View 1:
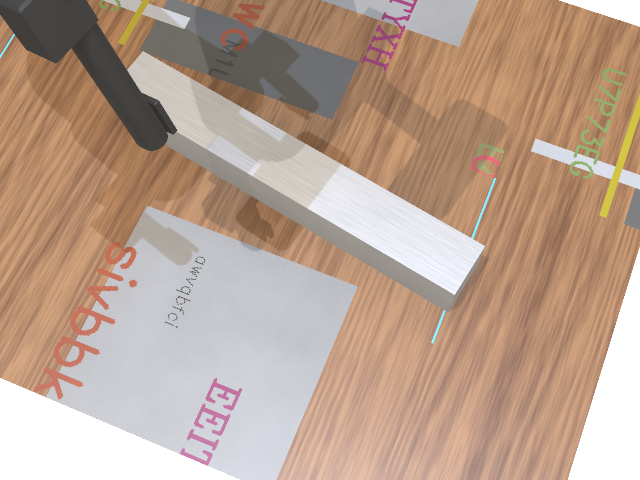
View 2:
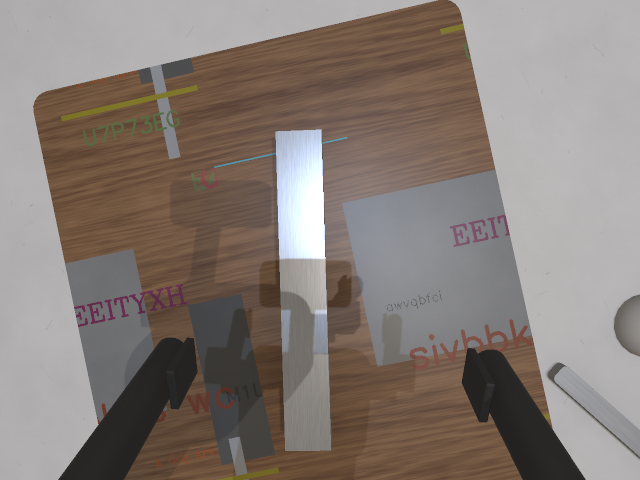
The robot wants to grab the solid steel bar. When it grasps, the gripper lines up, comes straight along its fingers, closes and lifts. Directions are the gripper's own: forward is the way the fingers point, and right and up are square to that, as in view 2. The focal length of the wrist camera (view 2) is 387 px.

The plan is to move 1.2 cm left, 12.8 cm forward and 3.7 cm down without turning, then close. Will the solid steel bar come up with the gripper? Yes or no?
Yes

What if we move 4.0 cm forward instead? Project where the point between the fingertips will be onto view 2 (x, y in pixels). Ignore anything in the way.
(330, 300)

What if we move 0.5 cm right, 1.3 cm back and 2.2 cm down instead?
(342, 446)

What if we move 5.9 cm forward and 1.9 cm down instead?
(329, 316)

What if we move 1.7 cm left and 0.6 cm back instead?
(274, 370)

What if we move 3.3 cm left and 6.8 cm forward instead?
(264, 270)

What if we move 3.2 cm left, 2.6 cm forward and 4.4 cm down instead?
(251, 404)

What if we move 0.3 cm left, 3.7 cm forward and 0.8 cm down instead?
(323, 320)
